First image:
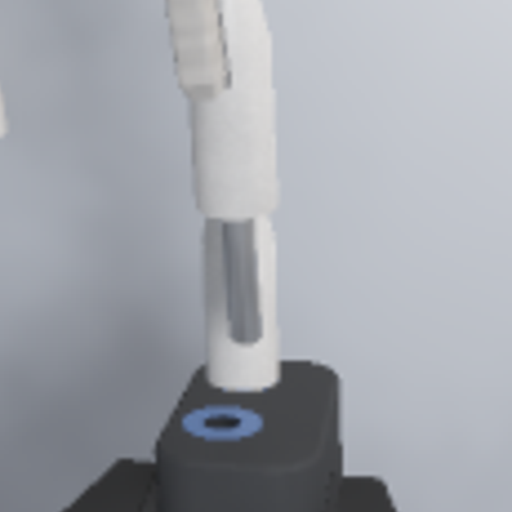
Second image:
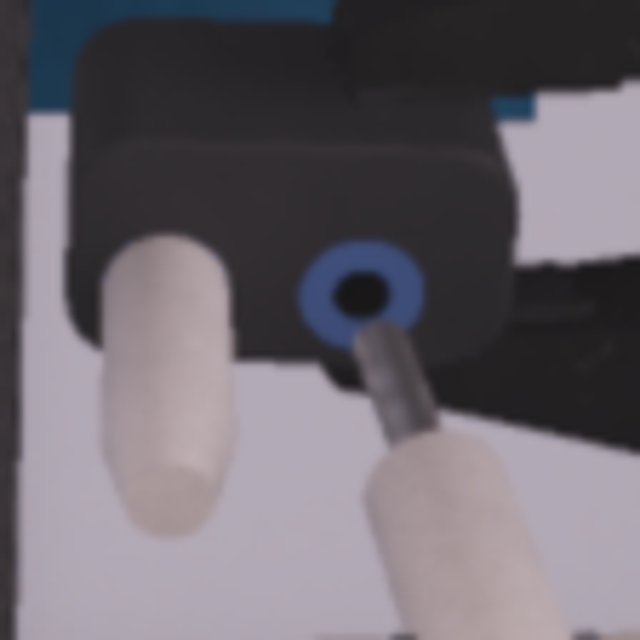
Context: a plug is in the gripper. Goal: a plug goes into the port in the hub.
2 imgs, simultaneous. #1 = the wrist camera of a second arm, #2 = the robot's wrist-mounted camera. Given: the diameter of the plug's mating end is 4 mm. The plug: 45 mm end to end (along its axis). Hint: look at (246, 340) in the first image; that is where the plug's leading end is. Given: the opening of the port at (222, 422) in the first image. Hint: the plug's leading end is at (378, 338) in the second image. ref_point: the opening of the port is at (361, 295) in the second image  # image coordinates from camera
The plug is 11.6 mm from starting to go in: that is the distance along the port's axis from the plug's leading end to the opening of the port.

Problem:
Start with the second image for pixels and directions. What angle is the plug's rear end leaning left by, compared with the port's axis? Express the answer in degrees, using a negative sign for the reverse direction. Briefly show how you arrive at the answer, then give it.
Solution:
Leading end at (378, 338)
30 mm back along its center line: (477, 607)
If it were straight, that would be at (421, 602)
The difference has a component of 54.0 px right
At about 16.24 px/mm, that's 54.0 / 16.24 = 3.3 mm
Its rear end leans asin(3.3 / 30) = 6° that way, so its leading end points left
Answer: -6

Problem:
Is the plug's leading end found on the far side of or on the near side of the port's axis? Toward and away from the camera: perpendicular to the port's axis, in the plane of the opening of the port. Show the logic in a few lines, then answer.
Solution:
The second image: leading end at (378, 338), port at (361, 295)
The first image: leading end at (246, 340), port at (222, 422)
Let g be the gap along the axis, d the offset away from the second image's camera, and s the offset to the right in the second image
s ≈ 0.7 mm
In the second image it looks 3.2 mm out along the axis: 0.52 g + 0.85 d = 3.2
In the first image it looks 10.2 mm out along the axis: 0.91 g - 0.01 d - 0.42 s = 10.2
Solving: g = 11.5 mm, d = -3.3 mm
Answer: near side

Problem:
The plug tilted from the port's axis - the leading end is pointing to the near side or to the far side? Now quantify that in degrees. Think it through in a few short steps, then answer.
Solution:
If it were straight, the plug would be seen about 33° from end-on
It's seen about 36° from end-on
Its rear end leans 36 - 33 = 3° to the far side, so its leading end points to the near side
Answer: 3 degrees to the near side

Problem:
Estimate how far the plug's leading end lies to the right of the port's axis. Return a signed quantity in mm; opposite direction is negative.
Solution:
0.7
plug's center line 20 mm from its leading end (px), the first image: (235, 188)
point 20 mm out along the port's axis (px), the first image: (215, 274)
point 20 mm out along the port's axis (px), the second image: (386, 445)
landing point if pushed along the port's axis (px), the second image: (364, 257)
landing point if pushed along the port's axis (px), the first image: (250, 424)

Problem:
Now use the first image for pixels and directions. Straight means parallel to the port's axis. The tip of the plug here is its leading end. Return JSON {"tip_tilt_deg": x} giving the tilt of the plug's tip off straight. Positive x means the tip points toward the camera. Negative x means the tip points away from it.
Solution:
{"tip_tilt_deg": -6}

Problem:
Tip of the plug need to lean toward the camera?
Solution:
Yes

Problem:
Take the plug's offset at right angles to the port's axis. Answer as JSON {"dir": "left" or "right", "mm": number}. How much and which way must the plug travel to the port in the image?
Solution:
{"dir": "left", "mm": 3.4}

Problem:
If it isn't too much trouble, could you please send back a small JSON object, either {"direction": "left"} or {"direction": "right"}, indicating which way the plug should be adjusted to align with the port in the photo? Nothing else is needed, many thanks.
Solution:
{"direction": "left"}
